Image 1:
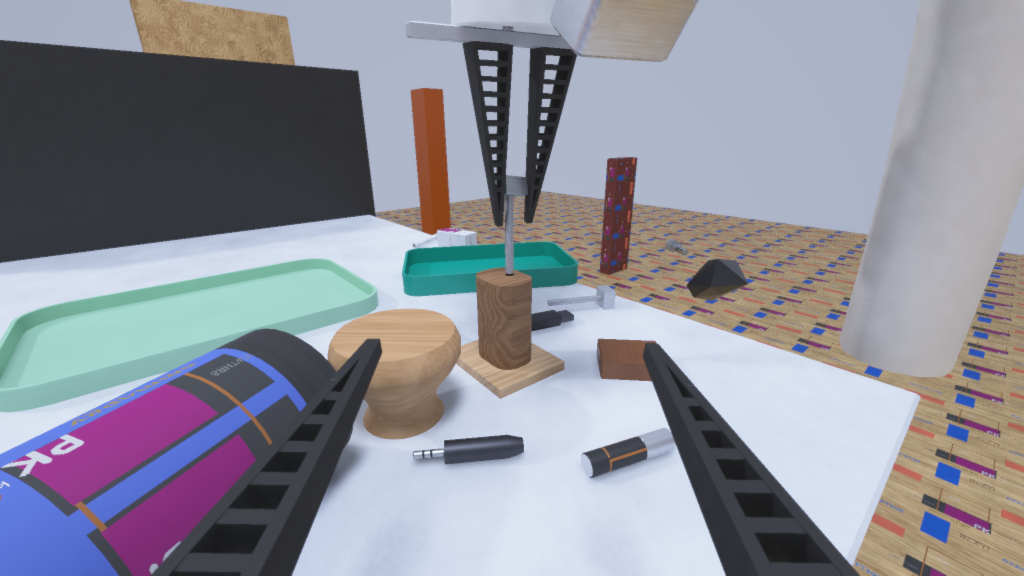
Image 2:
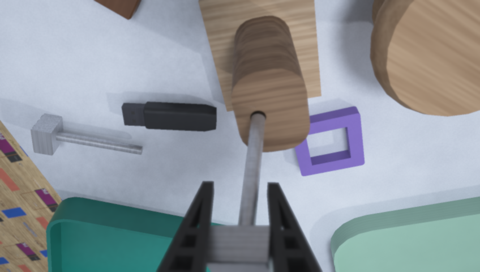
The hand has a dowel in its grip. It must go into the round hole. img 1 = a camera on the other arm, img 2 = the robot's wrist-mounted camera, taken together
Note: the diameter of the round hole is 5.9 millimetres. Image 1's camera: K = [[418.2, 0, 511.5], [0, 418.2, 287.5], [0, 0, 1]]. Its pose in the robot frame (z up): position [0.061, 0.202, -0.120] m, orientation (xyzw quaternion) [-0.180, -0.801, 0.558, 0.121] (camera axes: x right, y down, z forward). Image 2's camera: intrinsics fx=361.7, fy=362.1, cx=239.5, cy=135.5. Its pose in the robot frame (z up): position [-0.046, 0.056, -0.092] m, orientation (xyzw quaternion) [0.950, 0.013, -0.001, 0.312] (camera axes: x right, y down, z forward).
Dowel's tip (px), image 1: (509, 273)
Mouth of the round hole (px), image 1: (509, 274)
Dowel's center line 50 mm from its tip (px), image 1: (508, 188)
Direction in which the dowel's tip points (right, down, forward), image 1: [0.01, 0.99, 0.13]
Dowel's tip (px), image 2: (258, 118)
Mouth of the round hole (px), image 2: (258, 117)
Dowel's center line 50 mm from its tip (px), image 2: (243, 251)
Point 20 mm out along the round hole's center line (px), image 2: (260, 152)
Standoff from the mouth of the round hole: 0.7 mm
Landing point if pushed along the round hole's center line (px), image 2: (258, 117)
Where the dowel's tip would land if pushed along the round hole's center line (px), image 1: (509, 274)
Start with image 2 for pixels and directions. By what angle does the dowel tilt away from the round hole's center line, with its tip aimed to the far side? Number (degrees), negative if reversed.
-11
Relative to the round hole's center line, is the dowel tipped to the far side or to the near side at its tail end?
Far side
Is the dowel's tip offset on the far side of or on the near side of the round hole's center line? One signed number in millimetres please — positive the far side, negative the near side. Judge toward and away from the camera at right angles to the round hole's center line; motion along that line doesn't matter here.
+0.2
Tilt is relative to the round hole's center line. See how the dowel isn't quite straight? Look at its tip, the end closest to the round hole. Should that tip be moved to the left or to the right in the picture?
Left
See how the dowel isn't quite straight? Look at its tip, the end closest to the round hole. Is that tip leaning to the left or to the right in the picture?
Right
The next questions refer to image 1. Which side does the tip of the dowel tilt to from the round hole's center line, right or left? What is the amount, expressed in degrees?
0°
